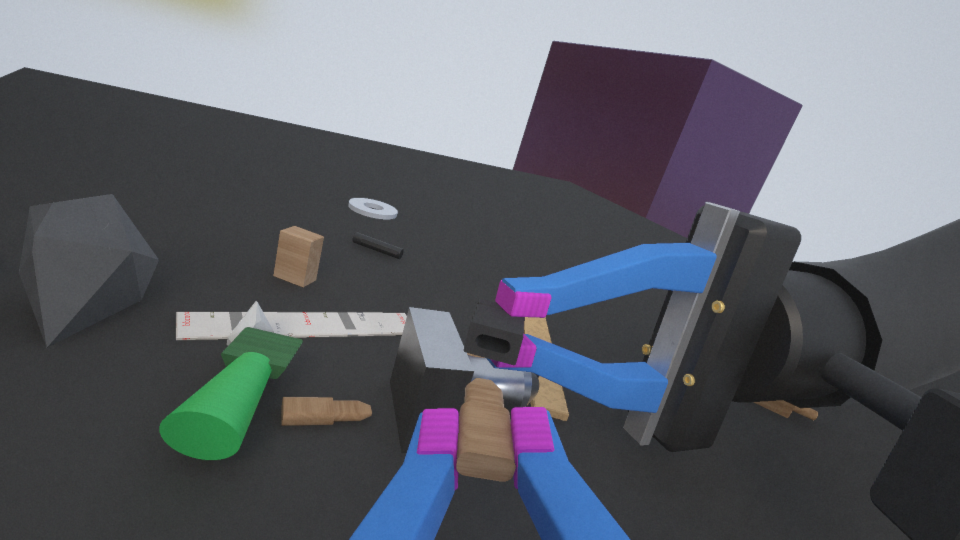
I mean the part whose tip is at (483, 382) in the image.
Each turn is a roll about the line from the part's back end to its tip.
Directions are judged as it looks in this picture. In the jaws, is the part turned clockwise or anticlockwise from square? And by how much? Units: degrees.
Clockwise, 12 deg
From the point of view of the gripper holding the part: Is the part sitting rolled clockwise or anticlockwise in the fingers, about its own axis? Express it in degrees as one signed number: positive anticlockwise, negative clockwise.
-12
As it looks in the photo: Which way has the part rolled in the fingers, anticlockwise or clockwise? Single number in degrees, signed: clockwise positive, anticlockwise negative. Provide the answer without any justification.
12
